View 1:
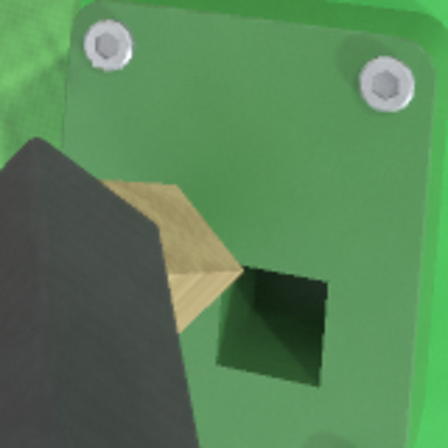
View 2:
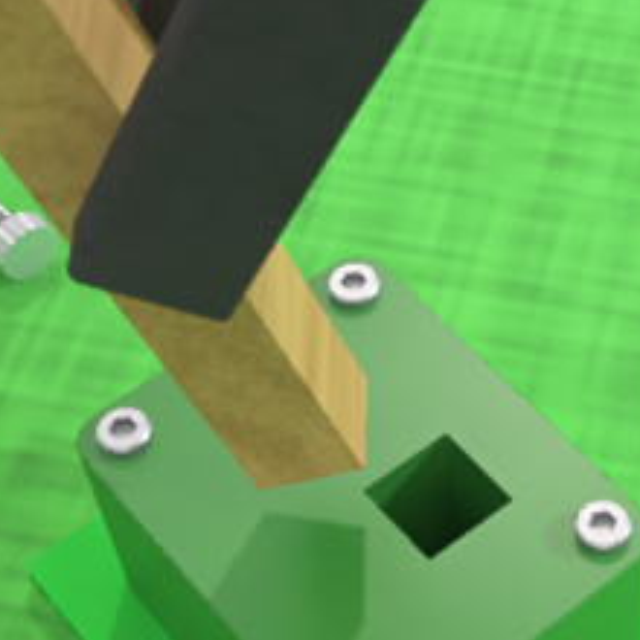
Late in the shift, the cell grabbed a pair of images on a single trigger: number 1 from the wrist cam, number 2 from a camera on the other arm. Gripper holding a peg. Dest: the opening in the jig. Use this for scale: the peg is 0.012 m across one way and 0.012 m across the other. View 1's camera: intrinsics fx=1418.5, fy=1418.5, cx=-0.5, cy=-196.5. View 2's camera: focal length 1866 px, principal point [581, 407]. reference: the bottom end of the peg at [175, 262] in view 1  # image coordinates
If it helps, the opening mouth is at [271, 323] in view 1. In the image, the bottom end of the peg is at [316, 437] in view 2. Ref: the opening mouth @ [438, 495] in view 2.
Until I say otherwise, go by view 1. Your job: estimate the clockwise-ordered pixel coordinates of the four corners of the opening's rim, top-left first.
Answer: [224, 261], [328, 281], [319, 387], [215, 364]

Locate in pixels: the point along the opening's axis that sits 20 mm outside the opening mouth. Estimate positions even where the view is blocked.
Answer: [237, 380]

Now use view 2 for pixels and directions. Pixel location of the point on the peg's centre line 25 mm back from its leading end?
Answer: [218, 298]

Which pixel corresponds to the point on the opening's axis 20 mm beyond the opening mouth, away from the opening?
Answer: [427, 392]

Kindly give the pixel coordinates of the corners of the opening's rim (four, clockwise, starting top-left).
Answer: [361, 490], [446, 432], [514, 499], [429, 561]

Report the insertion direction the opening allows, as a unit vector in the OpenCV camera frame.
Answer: [-0.01, 0.58, 0.81]

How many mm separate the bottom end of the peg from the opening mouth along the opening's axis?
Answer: 11.4 mm

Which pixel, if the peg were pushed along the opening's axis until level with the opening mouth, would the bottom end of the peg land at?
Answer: [327, 494]

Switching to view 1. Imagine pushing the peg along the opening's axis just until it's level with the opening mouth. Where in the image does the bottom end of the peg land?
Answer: [198, 238]

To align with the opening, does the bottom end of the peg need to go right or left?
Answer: right

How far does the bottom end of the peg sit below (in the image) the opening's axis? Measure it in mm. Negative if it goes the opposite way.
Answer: -9.2

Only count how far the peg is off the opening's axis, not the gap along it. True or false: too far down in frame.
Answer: False

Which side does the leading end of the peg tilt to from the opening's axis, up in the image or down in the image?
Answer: down

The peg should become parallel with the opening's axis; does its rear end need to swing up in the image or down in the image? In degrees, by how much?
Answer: 12° down

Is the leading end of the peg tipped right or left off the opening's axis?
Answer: right

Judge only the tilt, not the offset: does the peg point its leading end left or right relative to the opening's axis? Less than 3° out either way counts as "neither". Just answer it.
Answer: right

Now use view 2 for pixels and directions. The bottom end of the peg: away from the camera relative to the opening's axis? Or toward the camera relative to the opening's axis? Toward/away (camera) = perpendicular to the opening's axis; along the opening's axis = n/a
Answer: away

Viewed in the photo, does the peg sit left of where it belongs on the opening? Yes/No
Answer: Yes

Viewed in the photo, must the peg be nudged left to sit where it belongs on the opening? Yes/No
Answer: No
